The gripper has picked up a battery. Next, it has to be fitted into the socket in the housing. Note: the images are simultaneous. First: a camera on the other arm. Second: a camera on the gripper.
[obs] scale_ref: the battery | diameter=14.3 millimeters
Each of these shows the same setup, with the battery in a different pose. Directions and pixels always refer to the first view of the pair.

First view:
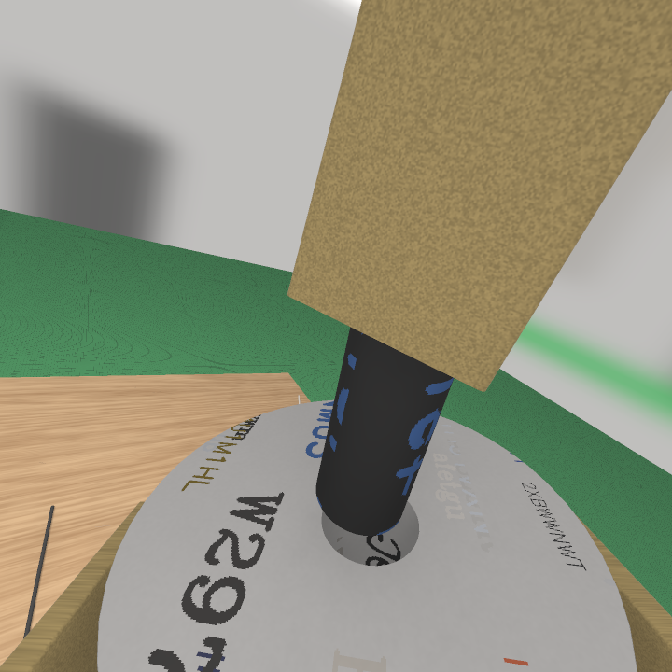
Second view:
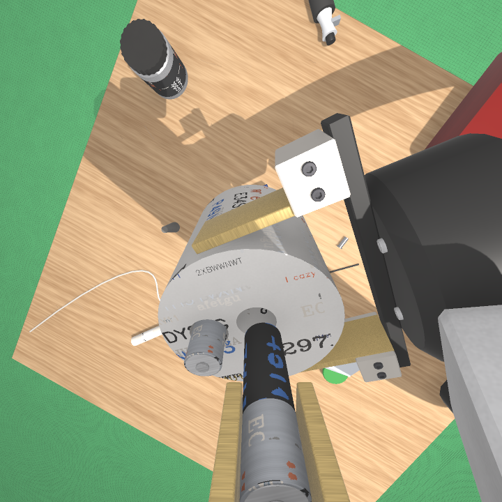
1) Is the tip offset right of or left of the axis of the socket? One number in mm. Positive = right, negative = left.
-1.9
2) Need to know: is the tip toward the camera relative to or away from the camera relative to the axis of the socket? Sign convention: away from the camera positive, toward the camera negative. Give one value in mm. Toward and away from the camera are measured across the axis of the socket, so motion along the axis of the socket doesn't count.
-1.9
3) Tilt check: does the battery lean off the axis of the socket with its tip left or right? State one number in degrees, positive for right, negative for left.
-11

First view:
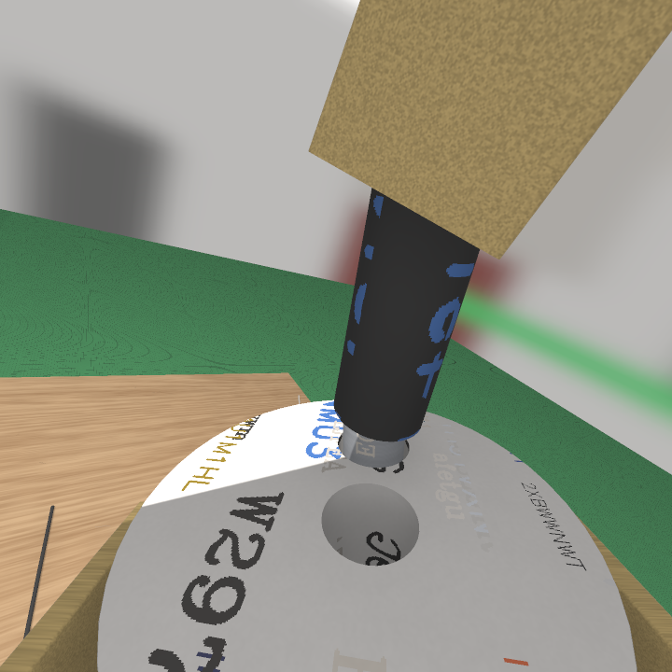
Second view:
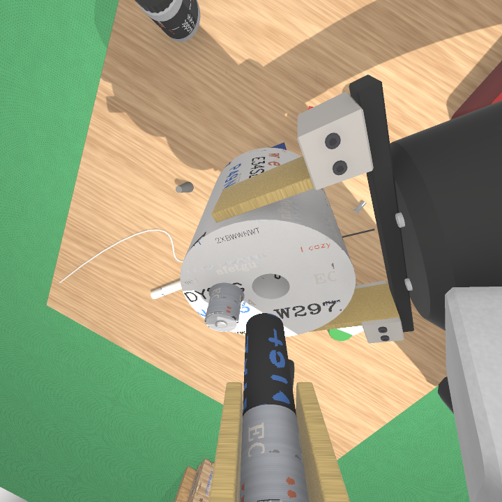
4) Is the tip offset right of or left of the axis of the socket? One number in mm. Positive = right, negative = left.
+0.5
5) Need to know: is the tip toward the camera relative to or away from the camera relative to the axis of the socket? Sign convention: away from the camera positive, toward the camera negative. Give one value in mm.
+2.3
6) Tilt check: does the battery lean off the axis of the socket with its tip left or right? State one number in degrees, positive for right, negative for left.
-9

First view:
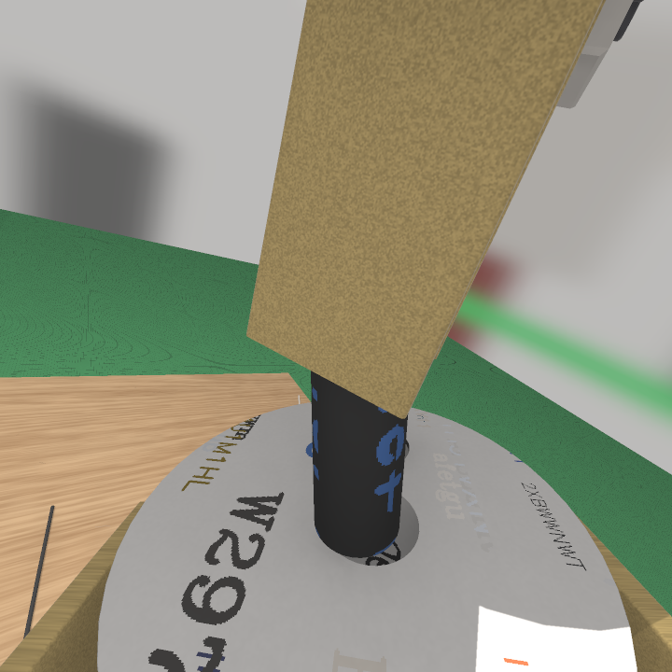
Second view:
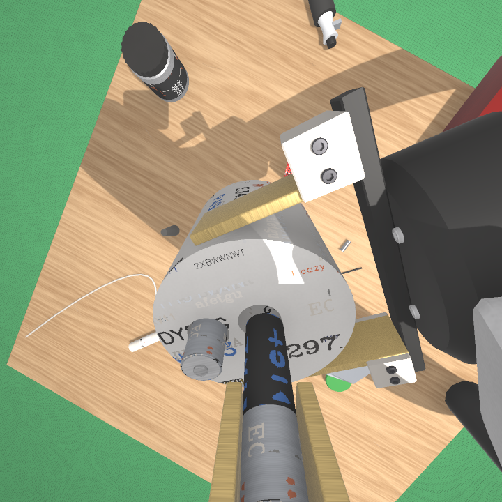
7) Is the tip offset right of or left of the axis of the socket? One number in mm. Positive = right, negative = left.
-2.2
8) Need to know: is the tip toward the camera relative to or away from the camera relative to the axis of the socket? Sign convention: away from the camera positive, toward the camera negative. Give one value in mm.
-1.2
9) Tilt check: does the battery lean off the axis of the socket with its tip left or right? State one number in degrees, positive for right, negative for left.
0

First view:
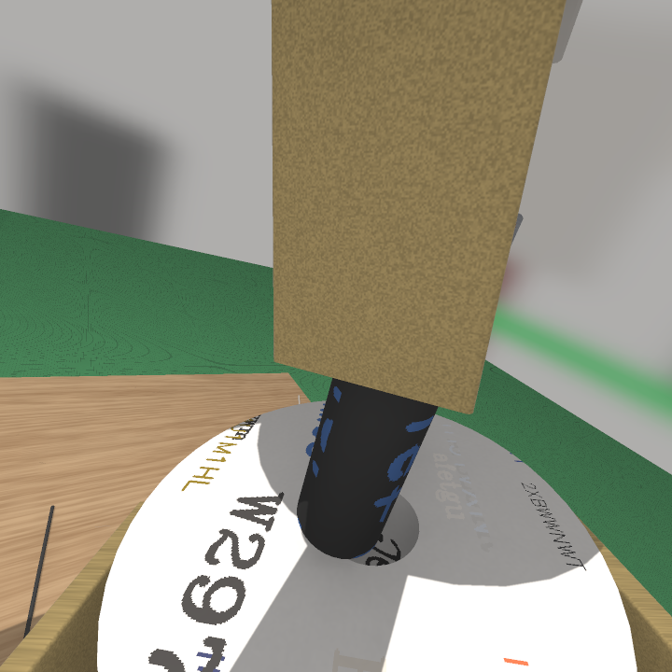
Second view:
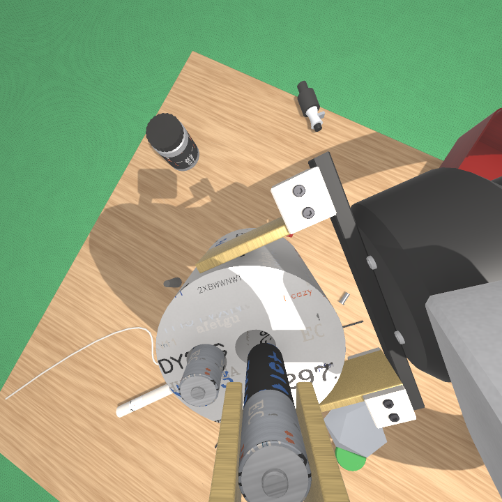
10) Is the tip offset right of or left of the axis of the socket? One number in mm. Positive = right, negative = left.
-5.2
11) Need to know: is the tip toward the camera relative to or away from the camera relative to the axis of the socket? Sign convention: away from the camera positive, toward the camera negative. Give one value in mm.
-2.0
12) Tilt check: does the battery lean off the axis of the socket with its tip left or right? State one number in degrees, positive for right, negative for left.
-14
